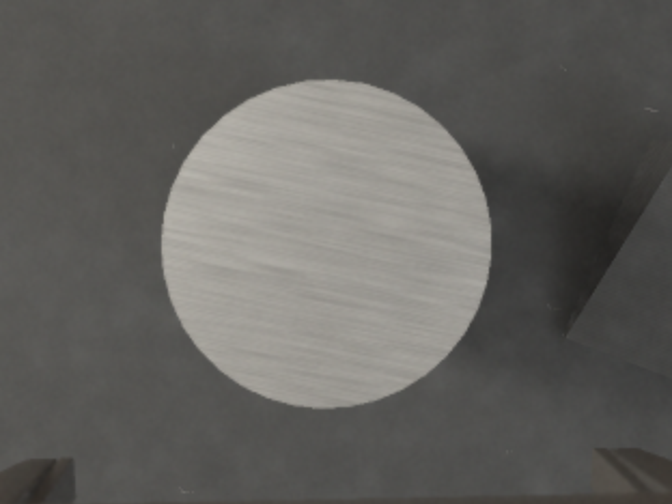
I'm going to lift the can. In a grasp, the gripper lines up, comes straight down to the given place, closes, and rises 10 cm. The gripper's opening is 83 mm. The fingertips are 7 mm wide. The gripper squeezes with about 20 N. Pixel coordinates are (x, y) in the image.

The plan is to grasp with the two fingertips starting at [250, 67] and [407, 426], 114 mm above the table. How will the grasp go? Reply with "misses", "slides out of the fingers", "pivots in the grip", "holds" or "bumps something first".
holds
